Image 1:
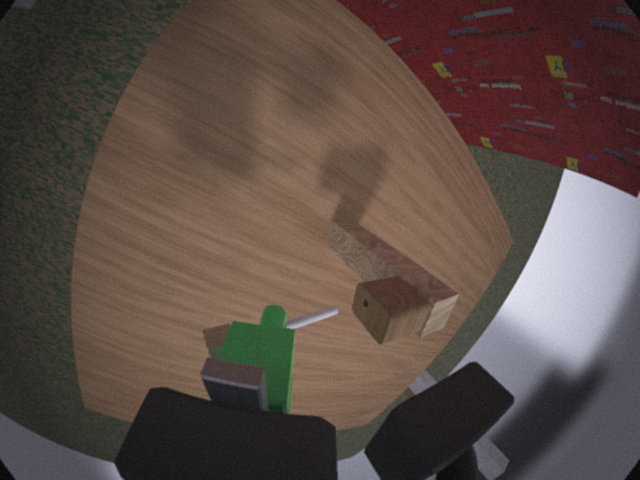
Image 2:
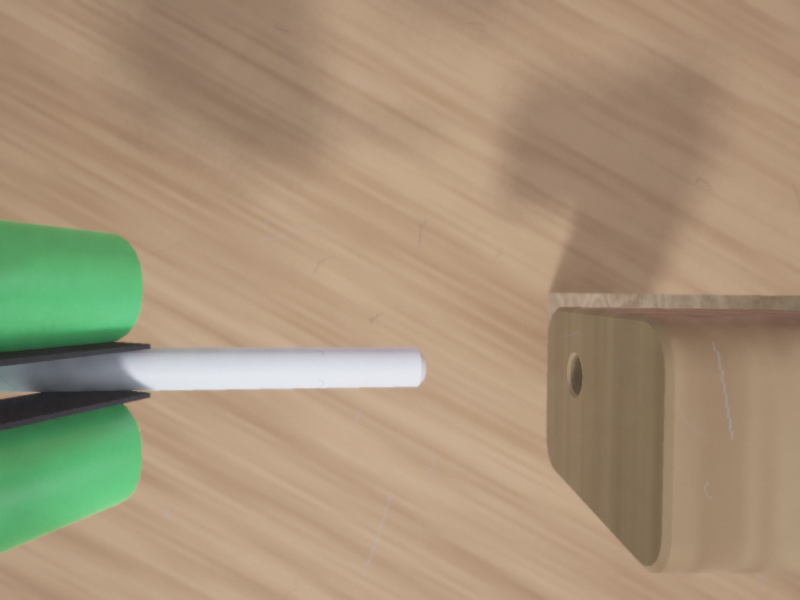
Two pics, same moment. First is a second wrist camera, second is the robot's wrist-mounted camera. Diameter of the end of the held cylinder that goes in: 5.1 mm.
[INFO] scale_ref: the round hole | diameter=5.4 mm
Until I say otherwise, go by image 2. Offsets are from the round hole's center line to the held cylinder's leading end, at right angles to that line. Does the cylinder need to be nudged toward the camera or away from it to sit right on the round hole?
Away from it
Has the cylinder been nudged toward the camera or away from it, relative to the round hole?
Toward it
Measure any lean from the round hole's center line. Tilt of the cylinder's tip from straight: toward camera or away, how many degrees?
Away, 11°
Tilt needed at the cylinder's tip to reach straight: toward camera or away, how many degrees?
Toward, 11°
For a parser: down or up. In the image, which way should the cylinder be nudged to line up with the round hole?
down
